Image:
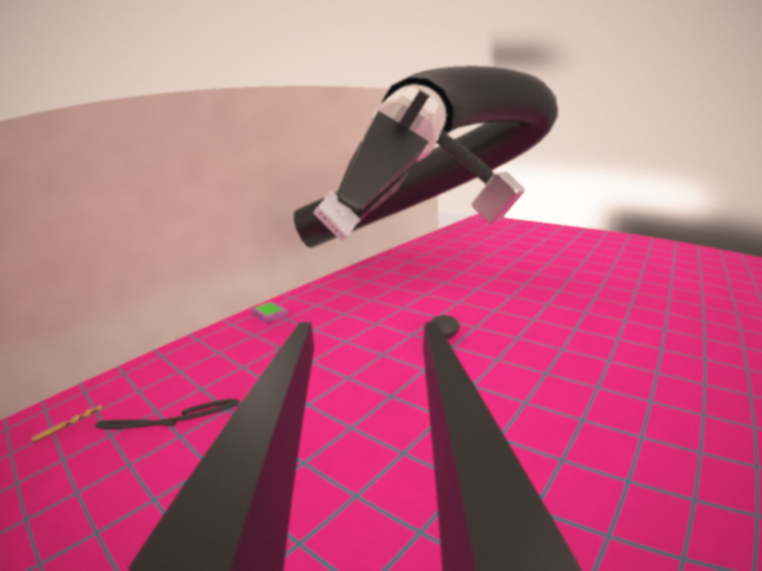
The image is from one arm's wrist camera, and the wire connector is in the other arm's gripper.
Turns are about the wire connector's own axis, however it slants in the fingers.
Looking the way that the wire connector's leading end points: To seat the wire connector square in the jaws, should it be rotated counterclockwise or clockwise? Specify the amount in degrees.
17.6 degrees clockwise
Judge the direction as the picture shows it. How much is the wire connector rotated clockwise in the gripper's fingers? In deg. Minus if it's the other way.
17.6
